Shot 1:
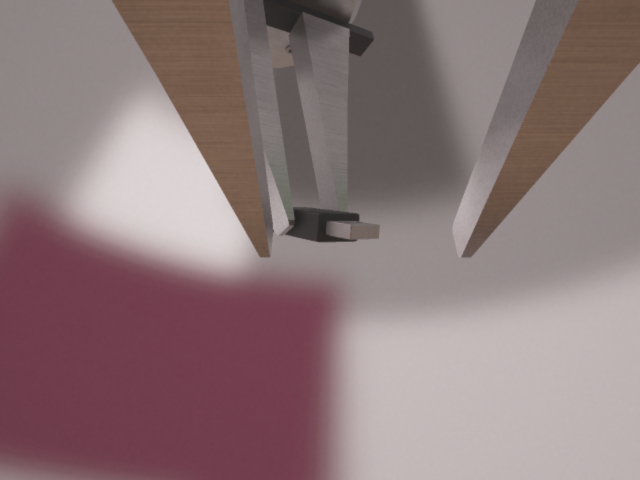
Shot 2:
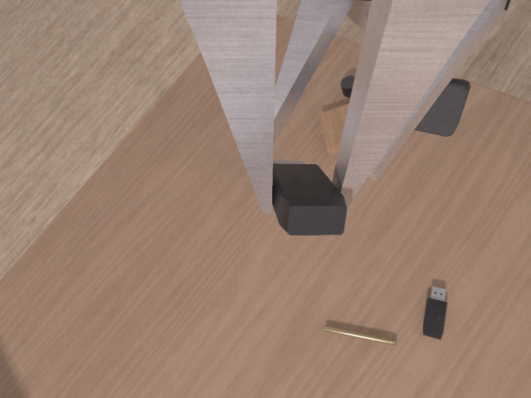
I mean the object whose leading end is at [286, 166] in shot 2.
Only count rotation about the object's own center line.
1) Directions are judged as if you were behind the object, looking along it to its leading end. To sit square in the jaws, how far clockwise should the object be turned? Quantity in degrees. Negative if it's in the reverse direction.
-3.3

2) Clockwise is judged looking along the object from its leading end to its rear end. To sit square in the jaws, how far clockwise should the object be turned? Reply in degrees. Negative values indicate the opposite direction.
3.3
